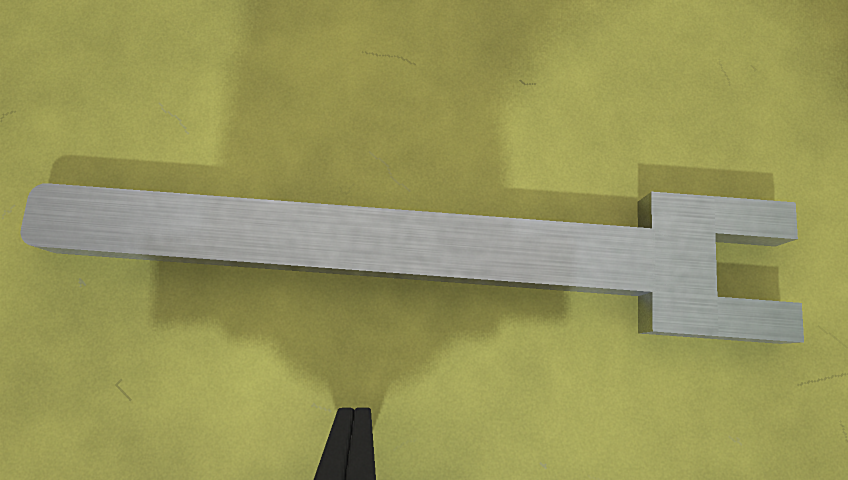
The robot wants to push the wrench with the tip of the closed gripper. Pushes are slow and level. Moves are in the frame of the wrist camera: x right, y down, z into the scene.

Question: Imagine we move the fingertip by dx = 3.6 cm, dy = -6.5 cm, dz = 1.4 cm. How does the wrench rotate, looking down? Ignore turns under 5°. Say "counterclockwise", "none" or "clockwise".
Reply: none

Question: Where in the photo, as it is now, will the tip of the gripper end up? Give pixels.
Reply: (477, 201)

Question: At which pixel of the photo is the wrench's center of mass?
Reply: (448, 248)

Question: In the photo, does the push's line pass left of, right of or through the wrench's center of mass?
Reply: Through it
